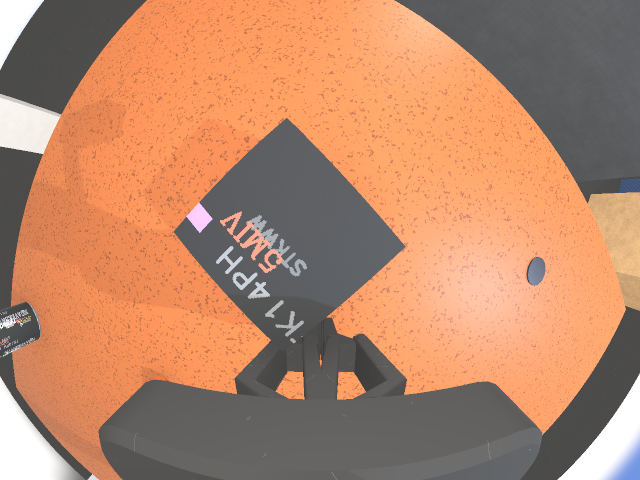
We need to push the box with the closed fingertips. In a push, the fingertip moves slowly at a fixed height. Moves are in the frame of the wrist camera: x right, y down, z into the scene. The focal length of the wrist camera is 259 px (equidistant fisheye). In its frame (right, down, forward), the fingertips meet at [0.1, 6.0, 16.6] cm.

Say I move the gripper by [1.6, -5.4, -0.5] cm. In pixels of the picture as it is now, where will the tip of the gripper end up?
[346, 250]

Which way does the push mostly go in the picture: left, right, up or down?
up

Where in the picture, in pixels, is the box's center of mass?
[292, 233]

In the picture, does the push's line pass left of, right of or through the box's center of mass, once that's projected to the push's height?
Right of it

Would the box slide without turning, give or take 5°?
No

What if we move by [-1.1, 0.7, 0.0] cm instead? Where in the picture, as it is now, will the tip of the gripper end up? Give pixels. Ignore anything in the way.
[304, 339]

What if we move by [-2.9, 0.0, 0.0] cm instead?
[277, 329]

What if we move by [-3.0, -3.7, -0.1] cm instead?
[275, 276]
